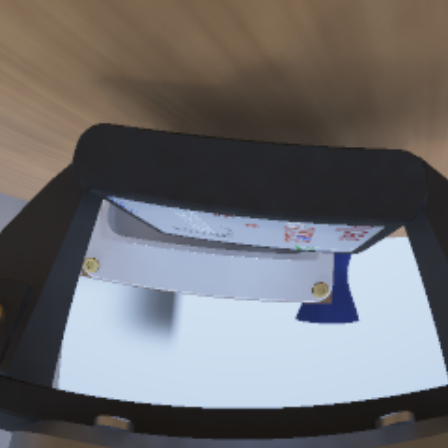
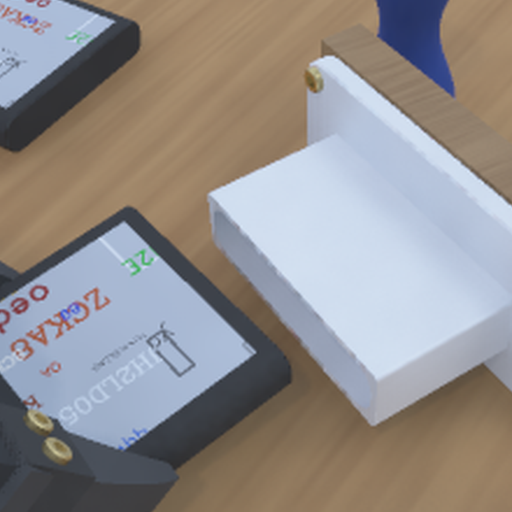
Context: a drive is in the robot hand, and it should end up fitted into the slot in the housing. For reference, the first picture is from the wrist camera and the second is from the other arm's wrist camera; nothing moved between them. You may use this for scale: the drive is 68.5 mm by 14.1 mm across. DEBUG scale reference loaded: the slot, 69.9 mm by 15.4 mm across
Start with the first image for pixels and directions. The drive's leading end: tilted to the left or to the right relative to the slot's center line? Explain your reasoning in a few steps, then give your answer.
Leading end at (259, 224)
50 mm back along its center line: (246, 186)
If it were straight, that would be at (272, 207)
The difference has a component of 26.3 px to the left
At about 5.08 px/mm, that's 26.3 / 5.08 = 5.2 mm
Its rear end leans asin(5.2 / 50) = 6° that way, so its leading end points to the right
Answer: right
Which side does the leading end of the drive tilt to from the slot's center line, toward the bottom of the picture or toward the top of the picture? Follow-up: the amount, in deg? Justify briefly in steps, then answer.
Leading end at (259, 224)
50 mm back along its center line: (246, 186)
If it were straight, that would be at (272, 207)
The difference has a component of 21.6 px toward the top of the picture
At about 4.91 px/mm, that's 21.6 / 4.91 = 4.4 mm
Its rear end leans asin(4.4 / 50) = 5° that way, so its leading end points toward the bottom of the picture
Answer: 5° down
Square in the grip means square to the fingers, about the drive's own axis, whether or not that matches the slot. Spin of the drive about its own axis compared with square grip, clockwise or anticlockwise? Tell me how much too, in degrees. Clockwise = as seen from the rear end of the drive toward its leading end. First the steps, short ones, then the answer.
Across its leading end, its midline runs from (153, 210) to (370, 232)
Square in the fingers, that would run from (151, 223) to (370, 218)
So it's rolled about 8° clockwise
Answer: 8° clockwise
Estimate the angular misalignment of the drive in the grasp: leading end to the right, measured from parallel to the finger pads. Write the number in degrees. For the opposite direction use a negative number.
5
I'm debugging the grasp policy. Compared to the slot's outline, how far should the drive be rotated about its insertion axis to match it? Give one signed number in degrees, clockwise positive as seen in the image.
-3°
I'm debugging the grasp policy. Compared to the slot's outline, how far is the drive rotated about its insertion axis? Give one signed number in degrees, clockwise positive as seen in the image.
3°
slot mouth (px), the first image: (209, 225)
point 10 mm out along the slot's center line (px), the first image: (207, 223)
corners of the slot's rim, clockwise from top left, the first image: (111, 190), (315, 210), (312, 254), (104, 233)
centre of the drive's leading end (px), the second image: (206, 289)
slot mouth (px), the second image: (286, 303)
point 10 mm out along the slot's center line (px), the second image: (252, 321)
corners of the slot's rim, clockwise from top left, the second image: (212, 201), (371, 379), (369, 417), (216, 241)
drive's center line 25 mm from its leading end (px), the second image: (126, 344)
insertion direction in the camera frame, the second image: [0.84, -0.43, 0.32]
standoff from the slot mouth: 13.8 mm
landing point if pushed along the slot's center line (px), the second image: (252, 266)
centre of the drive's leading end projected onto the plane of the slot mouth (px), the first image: (257, 227)
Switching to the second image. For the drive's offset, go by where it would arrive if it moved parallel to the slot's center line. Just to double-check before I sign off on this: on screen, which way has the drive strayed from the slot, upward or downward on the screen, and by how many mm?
Upward, 12.4 mm
